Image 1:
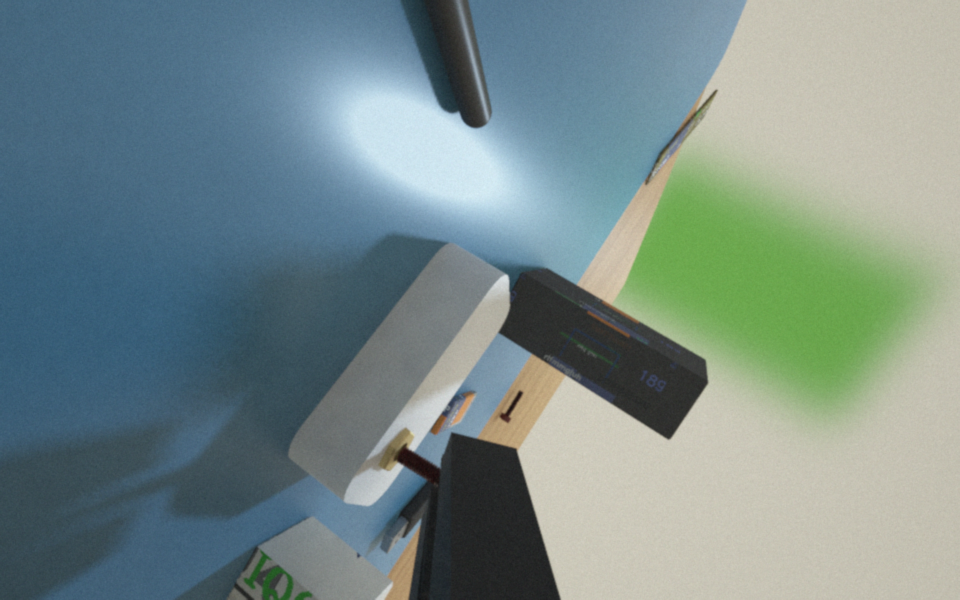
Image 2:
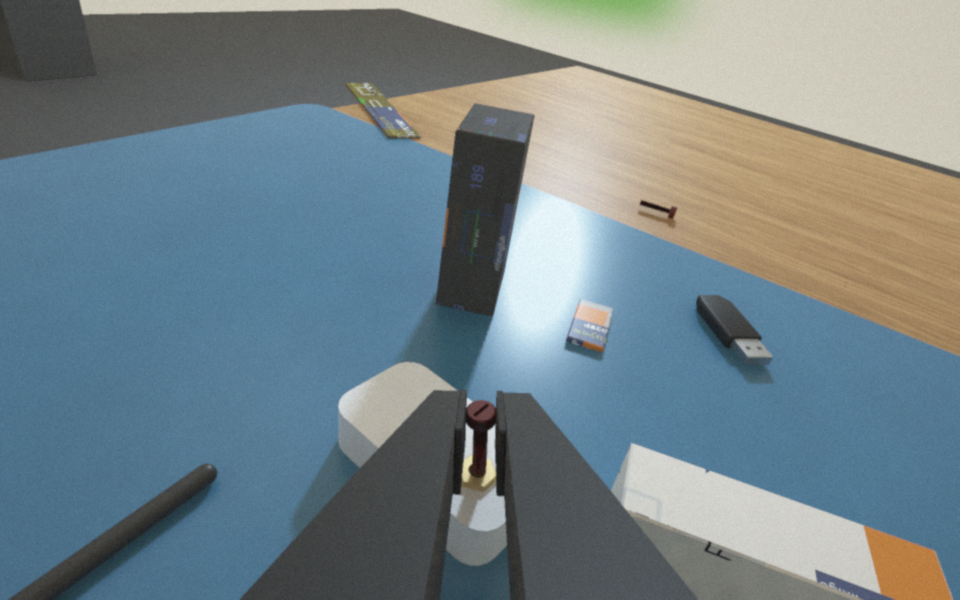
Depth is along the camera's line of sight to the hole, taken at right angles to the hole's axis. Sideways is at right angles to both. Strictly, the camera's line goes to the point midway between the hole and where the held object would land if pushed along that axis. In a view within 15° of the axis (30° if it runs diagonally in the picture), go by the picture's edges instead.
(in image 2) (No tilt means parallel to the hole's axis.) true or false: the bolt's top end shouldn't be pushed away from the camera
false
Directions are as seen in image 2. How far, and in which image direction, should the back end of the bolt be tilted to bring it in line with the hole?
6° to the right
